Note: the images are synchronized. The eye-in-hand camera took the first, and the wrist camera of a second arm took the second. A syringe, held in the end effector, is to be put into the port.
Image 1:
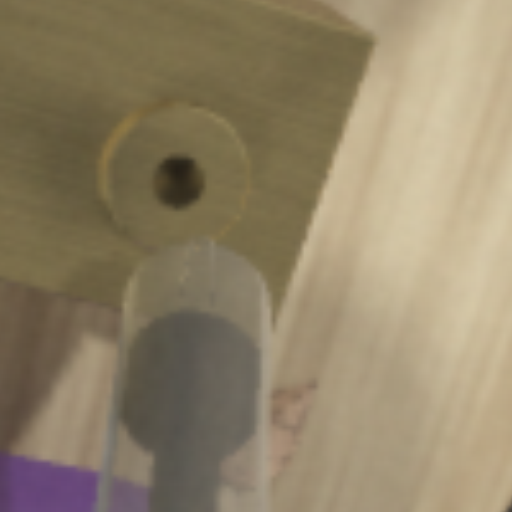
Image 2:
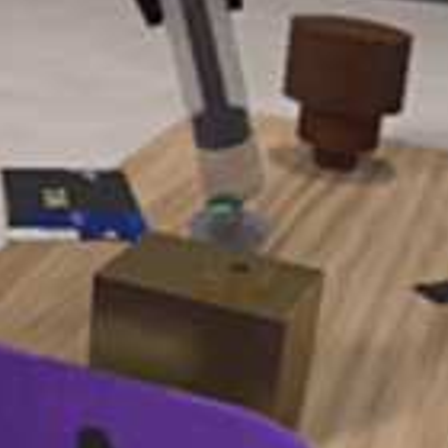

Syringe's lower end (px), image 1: (201, 246)
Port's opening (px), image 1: (178, 182)
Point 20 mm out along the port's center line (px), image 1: (227, 237)
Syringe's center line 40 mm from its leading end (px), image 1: (188, 438)
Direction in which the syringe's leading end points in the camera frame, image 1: [0.01, -0.59, 0.81]
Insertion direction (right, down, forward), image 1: [-0.28, -0.48, 0.83]
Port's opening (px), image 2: (240, 268)
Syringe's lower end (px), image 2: (244, 240)
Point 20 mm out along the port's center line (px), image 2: (248, 194)
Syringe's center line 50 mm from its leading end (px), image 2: (204, 53)
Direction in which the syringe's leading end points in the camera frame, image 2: [0.26, 0.77, 0.58]
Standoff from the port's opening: 9.3 mm
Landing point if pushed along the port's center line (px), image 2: (240, 274)
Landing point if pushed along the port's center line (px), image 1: (180, 221)
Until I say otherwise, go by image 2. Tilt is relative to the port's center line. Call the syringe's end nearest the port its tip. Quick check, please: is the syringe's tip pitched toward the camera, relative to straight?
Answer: No
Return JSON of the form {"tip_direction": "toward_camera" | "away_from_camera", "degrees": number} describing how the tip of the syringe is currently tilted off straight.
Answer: {"tip_direction": "away_from_camera", "degrees": 8}
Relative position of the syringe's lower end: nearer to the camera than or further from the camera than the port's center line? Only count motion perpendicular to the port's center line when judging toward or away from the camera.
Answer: Nearer
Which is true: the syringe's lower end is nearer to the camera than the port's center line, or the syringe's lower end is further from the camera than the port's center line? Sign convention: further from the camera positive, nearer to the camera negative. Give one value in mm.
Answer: -4.4
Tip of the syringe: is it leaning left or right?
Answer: Right.
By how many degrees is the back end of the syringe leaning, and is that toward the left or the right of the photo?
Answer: 16°, toward the left.
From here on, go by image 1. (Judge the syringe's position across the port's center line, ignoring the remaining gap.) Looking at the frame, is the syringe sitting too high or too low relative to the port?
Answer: Too low
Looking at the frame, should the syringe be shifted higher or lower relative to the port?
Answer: Higher
